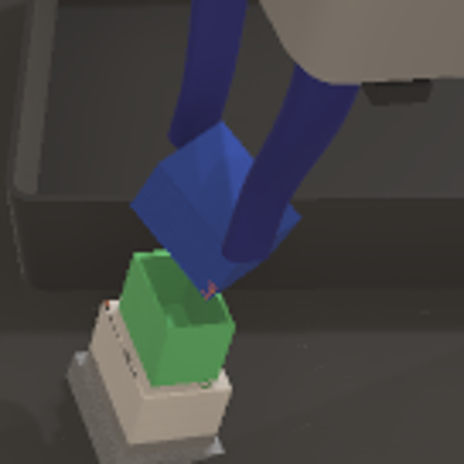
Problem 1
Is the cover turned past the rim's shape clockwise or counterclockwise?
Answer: counterclockwise
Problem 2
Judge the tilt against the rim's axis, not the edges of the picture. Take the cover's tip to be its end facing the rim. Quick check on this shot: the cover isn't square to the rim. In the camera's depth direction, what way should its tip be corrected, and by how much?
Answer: Toward the camera, 19°
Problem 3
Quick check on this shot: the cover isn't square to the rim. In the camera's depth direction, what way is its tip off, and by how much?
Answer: Away from the camera, 19°
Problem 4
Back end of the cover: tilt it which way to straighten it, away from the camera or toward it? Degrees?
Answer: Away from the camera, 19°
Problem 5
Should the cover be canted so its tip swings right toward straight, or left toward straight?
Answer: Right
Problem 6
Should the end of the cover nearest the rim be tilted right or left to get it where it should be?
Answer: right
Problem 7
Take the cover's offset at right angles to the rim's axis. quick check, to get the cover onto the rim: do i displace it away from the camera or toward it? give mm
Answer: toward the camera, 2 mm
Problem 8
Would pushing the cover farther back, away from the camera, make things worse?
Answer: Yes
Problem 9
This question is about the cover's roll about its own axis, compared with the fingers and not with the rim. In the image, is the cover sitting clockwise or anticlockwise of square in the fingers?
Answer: anticlockwise
